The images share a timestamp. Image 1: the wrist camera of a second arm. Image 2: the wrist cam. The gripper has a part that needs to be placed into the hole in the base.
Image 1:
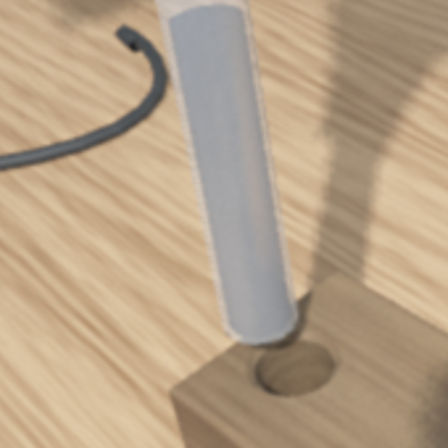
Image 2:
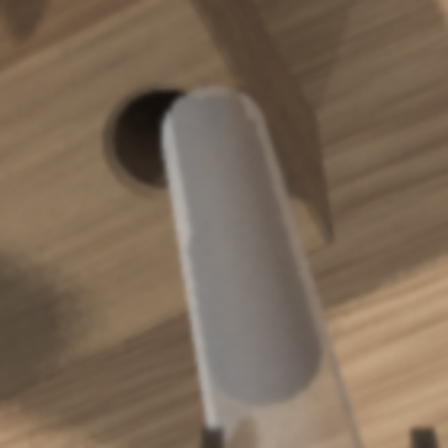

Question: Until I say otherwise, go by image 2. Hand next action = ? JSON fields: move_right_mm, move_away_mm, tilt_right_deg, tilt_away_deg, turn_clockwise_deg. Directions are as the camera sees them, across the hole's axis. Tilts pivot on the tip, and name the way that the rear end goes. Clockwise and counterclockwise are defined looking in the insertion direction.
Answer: {"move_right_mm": -6.8, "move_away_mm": 4.4, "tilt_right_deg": -6, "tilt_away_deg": -1, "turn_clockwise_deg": 0}
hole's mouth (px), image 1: (293, 362)
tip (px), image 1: (261, 324)
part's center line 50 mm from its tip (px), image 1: (219, 90)
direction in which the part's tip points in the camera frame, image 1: [0.10, 0.82, 0.57]
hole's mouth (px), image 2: (166, 143)
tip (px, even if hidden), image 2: (213, 131)
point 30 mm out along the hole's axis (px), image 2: (158, 228)
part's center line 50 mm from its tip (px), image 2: (252, 299)
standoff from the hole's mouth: 5.7 mm
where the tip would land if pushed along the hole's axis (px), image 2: (213, 117)
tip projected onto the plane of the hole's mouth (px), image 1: (265, 345)
